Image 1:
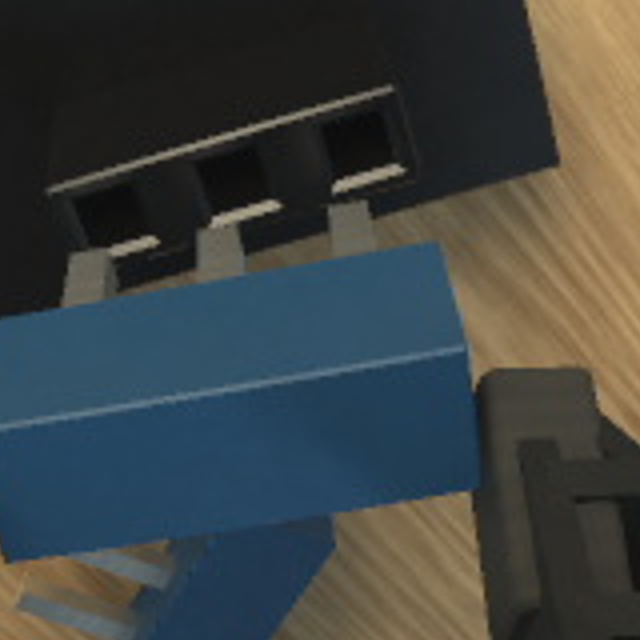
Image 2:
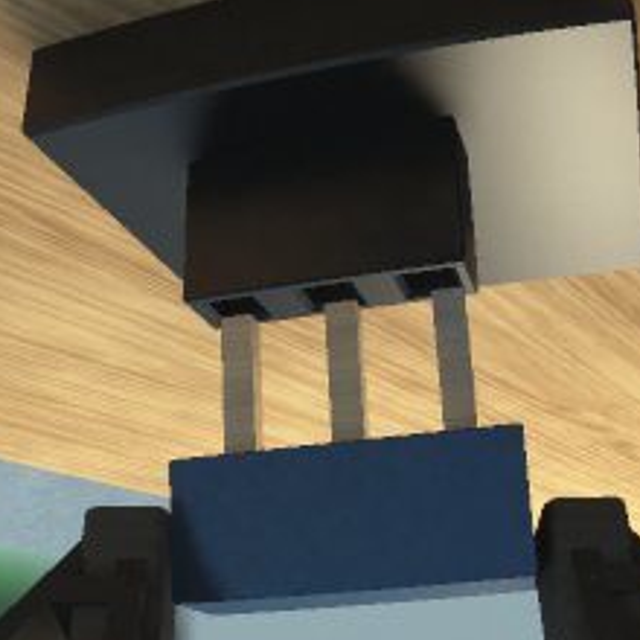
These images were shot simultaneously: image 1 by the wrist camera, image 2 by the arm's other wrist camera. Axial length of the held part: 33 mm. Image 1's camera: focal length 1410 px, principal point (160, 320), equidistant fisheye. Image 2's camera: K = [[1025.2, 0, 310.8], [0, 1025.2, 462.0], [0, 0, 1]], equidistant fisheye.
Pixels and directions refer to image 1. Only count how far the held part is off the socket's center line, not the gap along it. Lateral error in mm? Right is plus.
-1.7 mm
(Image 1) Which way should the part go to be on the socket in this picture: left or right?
right
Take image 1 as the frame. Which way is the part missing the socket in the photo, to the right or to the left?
It's missing it to the left.
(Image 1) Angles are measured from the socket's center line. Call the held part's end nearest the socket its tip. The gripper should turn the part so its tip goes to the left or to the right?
So the tip goes to the left.
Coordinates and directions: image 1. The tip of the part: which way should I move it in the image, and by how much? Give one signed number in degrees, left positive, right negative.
2°
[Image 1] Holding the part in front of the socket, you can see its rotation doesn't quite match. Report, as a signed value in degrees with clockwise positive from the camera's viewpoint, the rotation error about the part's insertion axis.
+6 degrees
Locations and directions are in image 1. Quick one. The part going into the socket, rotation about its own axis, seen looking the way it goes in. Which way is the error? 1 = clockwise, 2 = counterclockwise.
1
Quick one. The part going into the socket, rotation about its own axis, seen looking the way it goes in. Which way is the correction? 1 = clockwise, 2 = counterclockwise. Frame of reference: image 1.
2
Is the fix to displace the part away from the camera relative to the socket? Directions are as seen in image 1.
No
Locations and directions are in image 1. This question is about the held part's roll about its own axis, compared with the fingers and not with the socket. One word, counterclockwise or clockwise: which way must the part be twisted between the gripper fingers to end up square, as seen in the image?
clockwise
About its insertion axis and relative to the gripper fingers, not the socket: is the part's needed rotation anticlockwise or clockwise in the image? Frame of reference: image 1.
clockwise
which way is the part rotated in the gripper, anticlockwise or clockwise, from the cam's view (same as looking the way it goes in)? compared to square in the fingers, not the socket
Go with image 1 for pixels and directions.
anticlockwise
